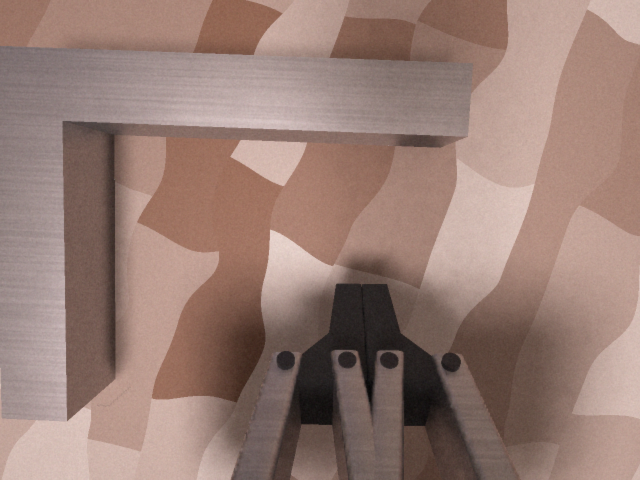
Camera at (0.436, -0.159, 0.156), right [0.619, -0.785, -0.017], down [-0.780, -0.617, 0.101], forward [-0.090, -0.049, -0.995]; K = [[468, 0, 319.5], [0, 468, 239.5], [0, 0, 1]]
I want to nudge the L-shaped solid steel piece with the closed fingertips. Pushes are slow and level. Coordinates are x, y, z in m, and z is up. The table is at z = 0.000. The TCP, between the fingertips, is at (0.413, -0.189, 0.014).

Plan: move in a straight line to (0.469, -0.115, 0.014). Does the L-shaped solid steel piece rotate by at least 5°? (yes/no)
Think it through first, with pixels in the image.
The push goes from (359, 309) to (280, 10).
In the image, it goes mostly up.
The center of mass is at (167, 169).
The push's line passes right of the center of mass.
Pushing up, right of the center of mass, turns it counterclockwise.
Answer: yes

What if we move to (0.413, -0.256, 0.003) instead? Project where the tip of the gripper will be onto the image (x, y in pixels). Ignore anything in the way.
(510, 420)

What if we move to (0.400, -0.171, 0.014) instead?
(288, 307)
